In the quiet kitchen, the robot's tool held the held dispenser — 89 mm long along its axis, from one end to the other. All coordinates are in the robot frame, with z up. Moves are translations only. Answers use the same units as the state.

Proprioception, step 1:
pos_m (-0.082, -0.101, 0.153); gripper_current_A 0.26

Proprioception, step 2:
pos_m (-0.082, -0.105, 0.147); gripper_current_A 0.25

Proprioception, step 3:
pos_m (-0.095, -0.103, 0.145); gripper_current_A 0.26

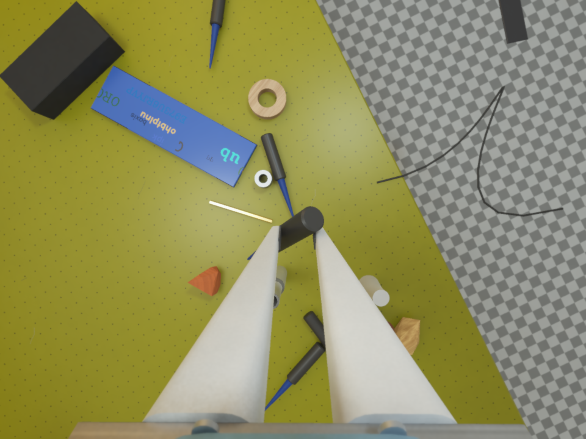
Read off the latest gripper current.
0.26 A
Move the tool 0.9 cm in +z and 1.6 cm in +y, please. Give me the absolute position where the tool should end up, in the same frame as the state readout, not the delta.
(-0.095, -0.087, 0.154)
